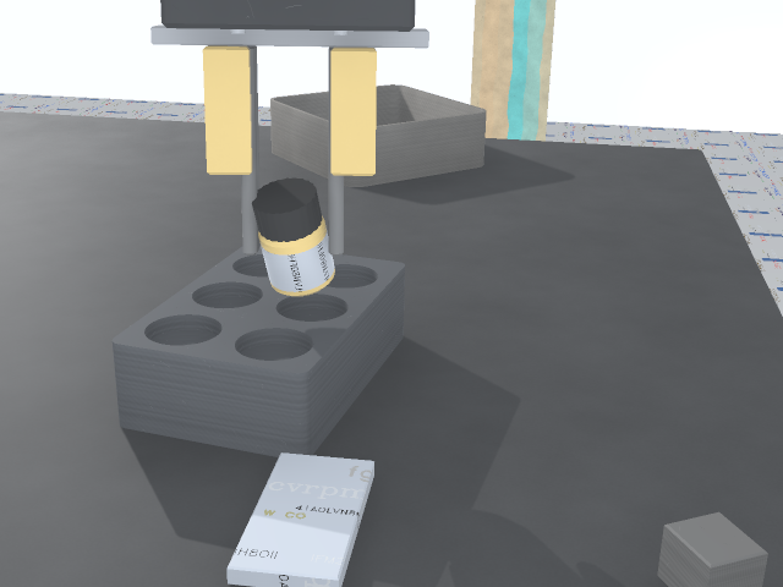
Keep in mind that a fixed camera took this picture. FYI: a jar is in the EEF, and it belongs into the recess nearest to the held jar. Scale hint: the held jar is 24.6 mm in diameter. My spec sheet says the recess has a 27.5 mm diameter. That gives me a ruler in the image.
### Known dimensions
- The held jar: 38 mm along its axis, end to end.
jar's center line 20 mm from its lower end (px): (293, 236)
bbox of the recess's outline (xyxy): [276, 293, 348, 321]
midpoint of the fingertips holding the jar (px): (294, 249)
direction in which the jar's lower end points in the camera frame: [0.13, 0.79, 0.60]
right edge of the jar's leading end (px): (330, 275)
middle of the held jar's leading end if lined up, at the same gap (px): (312, 277)

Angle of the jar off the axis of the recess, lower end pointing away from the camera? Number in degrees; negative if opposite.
15

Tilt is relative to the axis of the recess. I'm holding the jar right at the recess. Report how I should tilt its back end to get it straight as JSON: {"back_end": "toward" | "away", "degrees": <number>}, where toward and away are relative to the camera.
{"back_end": "away", "degrees": 15}

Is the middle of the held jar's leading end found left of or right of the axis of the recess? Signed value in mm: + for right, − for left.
-3.1
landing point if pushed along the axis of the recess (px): (304, 309)
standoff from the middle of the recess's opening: 11.9 mm
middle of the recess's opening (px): (312, 307)

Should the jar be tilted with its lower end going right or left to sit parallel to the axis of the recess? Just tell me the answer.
left

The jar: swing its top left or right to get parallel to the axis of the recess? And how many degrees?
10° right
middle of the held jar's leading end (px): (303, 279)
